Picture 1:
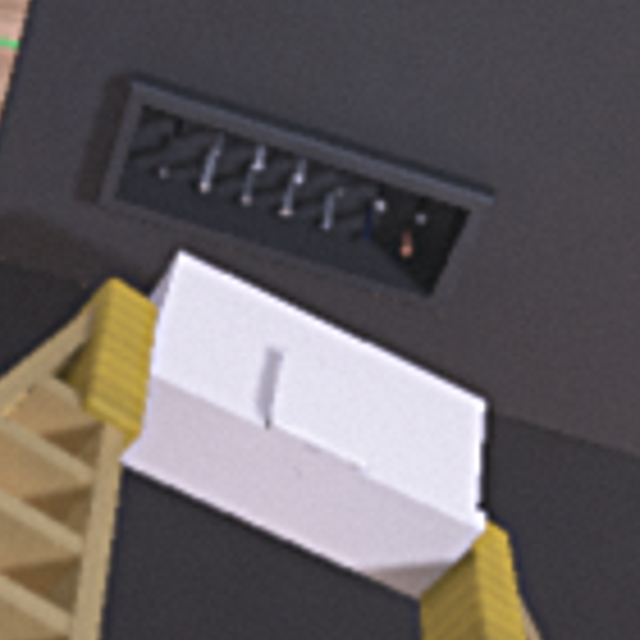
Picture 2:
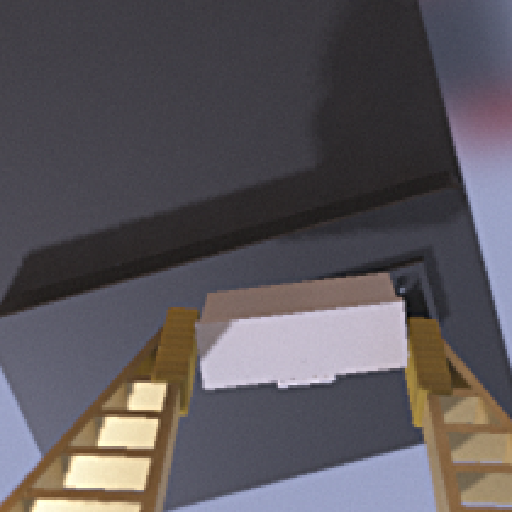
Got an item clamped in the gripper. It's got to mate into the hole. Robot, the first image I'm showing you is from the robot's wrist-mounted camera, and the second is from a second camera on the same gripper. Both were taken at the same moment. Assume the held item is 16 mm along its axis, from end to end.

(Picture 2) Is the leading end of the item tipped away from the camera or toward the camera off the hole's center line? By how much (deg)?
4° away
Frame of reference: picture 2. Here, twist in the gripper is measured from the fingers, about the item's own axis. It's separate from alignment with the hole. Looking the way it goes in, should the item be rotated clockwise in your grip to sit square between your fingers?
Yes
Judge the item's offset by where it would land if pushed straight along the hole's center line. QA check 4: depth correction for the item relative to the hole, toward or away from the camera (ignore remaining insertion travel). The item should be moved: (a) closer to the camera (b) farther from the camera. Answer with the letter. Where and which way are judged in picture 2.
b
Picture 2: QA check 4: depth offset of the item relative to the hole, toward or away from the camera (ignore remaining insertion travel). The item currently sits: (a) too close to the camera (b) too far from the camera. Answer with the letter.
a
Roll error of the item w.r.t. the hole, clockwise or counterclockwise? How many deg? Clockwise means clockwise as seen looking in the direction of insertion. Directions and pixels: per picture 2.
10° clockwise
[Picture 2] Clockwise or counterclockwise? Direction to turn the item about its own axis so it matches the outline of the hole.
counterclockwise
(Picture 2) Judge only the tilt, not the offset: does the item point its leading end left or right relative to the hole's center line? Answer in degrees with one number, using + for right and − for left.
-1
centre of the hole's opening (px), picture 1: [290, 204]
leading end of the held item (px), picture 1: [308, 361]
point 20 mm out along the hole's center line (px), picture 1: [268, 332]
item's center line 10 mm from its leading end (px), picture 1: [293, 436]
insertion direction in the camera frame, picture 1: [0.10, -0.57, 0.82]
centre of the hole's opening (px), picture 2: [343, 320]
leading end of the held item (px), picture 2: [301, 310]
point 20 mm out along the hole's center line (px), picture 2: [349, 369]
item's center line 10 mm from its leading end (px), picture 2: [302, 331]
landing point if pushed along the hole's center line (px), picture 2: [301, 286]
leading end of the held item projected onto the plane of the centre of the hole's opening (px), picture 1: [318, 292]
